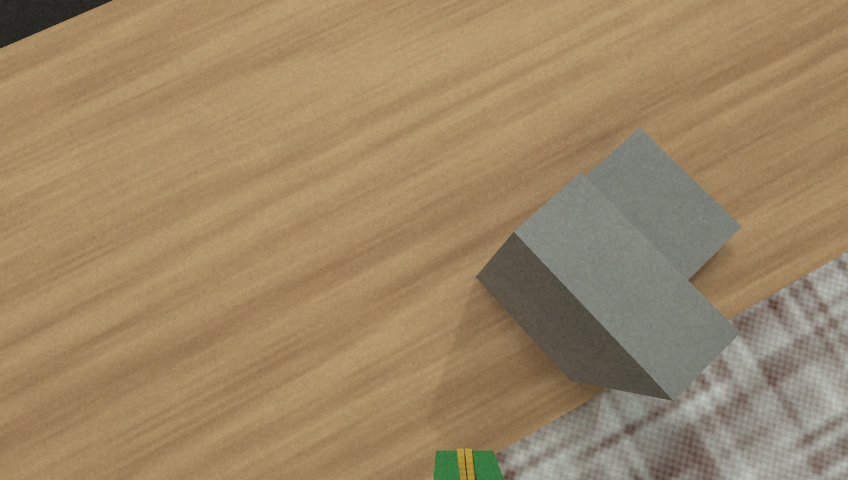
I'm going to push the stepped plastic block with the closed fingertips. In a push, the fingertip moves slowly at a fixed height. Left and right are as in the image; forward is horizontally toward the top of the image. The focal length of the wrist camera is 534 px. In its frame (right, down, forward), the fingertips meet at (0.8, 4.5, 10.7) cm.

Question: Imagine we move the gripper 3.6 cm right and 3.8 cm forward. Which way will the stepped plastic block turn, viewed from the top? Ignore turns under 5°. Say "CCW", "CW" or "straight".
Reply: straight

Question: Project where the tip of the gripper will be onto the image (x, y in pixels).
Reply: (628, 275)
